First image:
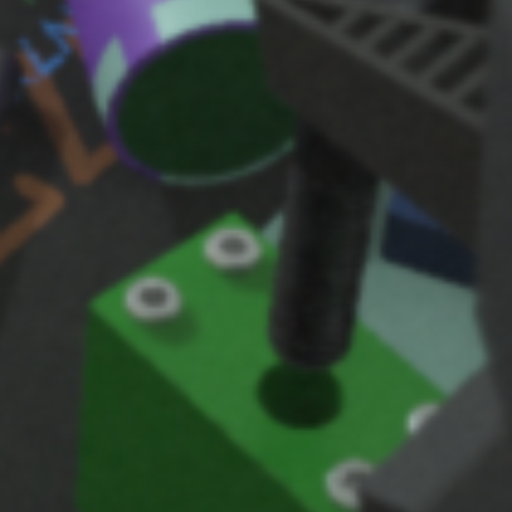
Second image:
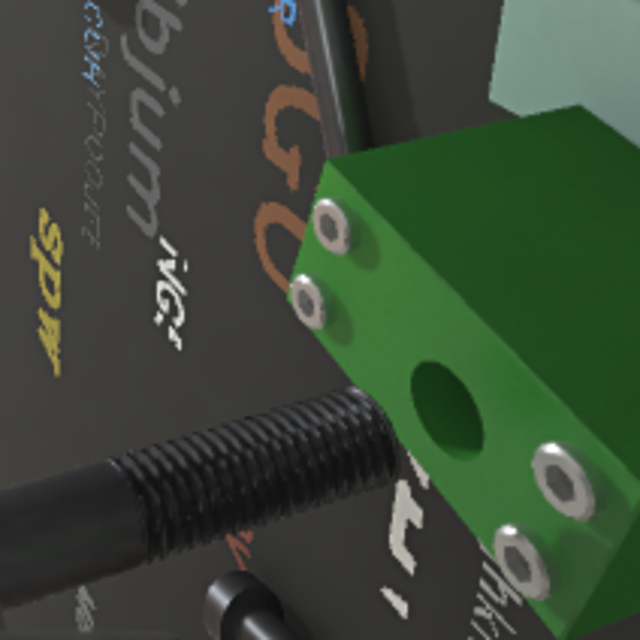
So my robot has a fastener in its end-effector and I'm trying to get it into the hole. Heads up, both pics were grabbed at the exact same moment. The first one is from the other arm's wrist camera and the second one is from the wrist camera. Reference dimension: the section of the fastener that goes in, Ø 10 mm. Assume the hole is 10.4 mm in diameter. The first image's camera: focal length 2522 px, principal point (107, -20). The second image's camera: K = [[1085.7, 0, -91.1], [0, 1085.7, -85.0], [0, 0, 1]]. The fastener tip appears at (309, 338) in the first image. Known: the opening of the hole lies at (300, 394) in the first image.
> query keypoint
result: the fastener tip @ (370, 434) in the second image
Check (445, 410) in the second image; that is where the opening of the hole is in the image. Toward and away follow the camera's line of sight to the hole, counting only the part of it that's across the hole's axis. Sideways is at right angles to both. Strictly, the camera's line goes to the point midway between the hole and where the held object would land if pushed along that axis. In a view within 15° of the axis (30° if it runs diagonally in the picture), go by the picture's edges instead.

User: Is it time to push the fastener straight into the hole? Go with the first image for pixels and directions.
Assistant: Yes. It's lined up and straight, so slide it straight in.
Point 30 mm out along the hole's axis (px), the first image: (328, 219)
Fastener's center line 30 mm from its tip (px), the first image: (337, 154)
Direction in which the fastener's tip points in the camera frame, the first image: [-0.05, 0.74, 0.67]
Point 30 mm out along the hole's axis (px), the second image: (207, 484)
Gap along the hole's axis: 10 mm
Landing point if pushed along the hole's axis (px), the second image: (445, 410)
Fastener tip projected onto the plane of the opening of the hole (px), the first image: (300, 394)
